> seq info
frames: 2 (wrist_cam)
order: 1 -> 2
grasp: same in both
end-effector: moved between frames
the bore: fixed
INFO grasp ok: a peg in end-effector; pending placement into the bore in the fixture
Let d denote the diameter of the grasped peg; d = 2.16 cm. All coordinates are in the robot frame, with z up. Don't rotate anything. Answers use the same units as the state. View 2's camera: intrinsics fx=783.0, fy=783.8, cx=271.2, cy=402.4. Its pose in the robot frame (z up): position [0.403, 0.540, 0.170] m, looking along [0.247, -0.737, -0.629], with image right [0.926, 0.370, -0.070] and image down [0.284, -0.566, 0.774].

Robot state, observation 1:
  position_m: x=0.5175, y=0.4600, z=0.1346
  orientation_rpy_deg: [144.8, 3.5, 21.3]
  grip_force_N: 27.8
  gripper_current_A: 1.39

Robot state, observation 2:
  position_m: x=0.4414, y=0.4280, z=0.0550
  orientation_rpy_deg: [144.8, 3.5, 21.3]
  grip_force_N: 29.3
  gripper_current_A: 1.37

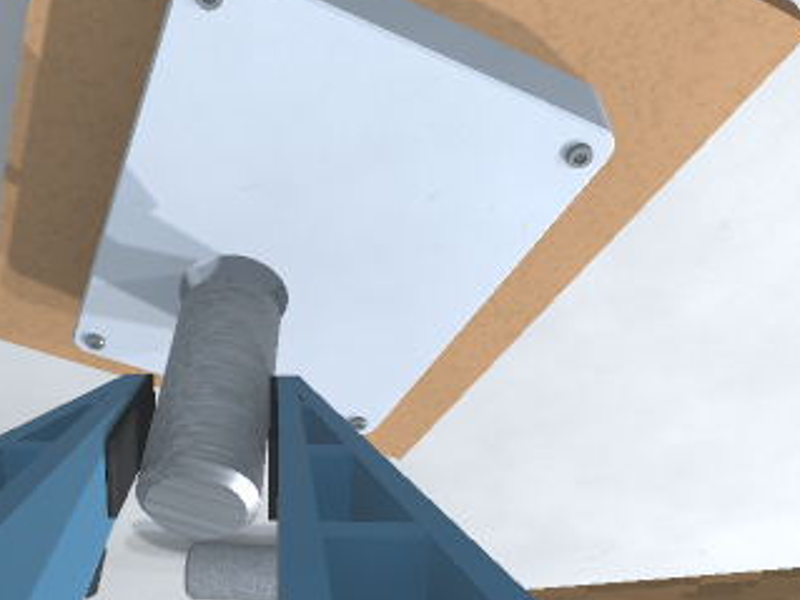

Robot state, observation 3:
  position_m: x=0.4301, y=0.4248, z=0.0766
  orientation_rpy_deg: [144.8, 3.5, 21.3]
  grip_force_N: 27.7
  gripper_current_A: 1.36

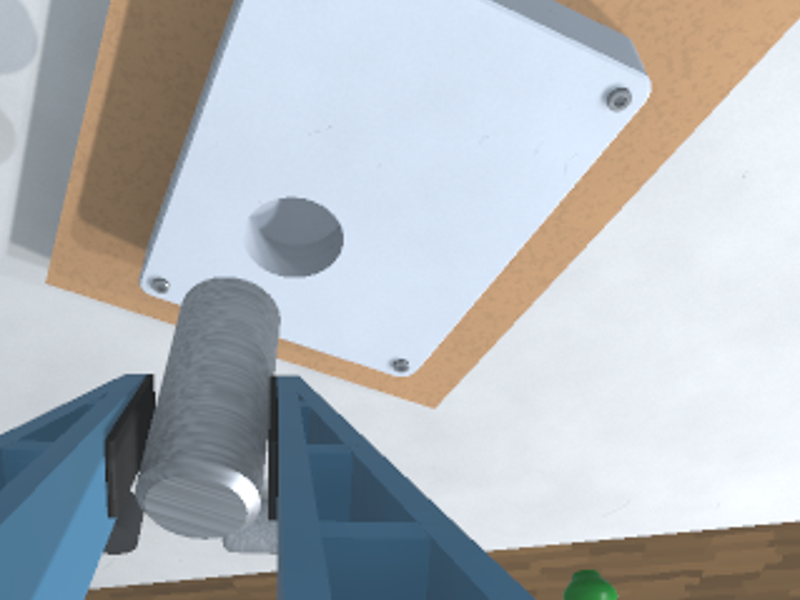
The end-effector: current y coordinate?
0.4248 m

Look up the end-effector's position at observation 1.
x=0.5175, y=0.4600, z=0.1346
